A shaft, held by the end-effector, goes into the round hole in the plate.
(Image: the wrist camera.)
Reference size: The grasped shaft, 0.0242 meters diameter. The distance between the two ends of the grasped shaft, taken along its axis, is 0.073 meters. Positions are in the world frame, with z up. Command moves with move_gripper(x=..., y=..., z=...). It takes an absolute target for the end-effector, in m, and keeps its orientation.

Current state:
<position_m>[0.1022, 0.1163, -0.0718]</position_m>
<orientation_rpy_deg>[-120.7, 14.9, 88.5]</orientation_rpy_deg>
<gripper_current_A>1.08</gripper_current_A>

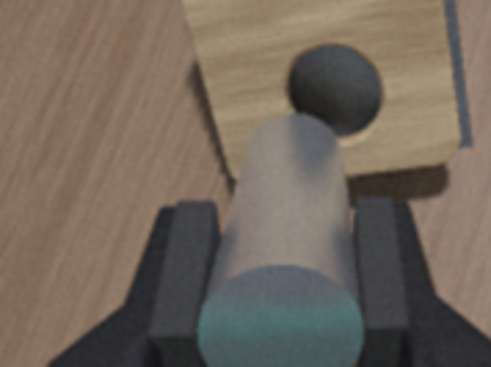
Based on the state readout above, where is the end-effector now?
[0.1022, 0.1163, -0.0718]
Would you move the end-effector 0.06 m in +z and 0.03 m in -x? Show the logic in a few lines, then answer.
Now at [0.1022, 0.1163, -0.0718]
Move by [-0.0300, 0.0000, 0.0600]
x: 0.1022 - 0.0300 = 0.0722
y: 0.1163 + 0.0000 = 0.1163
z: -0.0718 + 0.0600 = -0.0118
So: move_gripper(x=0.0722, y=0.1163, z=-0.0118)
